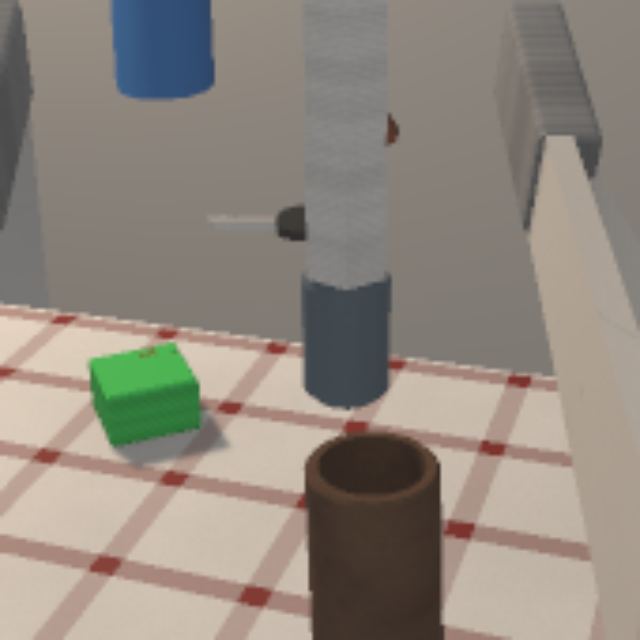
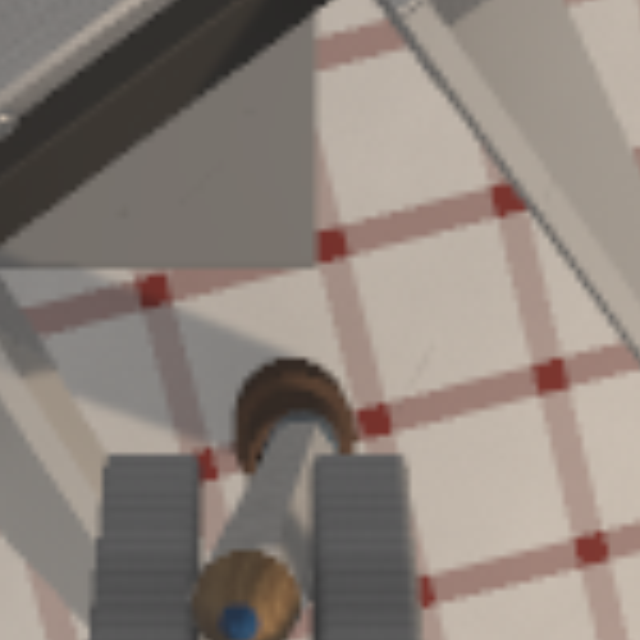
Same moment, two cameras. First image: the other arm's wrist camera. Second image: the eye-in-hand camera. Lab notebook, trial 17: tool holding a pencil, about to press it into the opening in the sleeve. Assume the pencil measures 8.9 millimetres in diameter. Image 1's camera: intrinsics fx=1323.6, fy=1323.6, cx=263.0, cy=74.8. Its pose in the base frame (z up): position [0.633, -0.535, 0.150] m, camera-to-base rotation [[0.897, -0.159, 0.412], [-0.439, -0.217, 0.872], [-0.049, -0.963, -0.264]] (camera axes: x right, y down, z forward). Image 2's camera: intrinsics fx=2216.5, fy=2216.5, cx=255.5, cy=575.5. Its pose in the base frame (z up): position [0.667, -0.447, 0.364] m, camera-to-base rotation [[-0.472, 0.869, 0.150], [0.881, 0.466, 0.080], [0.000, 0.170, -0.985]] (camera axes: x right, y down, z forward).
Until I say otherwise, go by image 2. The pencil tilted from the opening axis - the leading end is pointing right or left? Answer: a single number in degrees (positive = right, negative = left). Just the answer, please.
3.0

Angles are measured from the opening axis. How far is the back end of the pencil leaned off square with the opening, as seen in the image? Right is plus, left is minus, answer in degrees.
-3.0°

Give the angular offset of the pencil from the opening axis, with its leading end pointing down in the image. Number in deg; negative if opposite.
1.4

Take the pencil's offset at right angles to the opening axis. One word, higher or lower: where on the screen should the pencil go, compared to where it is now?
lower

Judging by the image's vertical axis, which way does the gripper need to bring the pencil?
Down

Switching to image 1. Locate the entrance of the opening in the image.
(372, 464)

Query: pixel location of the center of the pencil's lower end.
(346, 390)

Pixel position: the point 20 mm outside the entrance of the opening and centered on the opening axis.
(366, 293)

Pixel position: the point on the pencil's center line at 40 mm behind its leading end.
(345, 16)

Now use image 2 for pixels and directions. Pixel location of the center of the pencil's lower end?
(303, 445)

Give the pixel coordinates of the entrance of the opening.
(299, 467)

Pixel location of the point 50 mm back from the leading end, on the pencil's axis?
(288, 486)

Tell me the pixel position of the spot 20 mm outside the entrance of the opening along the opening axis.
(302, 487)

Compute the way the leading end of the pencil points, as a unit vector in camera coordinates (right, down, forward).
[0.05, -0.15, 0.99]

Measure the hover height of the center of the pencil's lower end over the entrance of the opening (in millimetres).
10.7 mm

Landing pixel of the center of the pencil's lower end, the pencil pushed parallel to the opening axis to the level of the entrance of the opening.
(301, 436)

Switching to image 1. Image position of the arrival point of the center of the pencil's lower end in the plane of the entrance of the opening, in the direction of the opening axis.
(349, 482)

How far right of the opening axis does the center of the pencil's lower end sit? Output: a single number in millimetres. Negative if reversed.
-2.4

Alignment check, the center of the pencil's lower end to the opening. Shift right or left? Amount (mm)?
Right, 2.4 mm

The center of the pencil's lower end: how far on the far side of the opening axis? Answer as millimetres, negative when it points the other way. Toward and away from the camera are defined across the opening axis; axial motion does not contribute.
-3.4
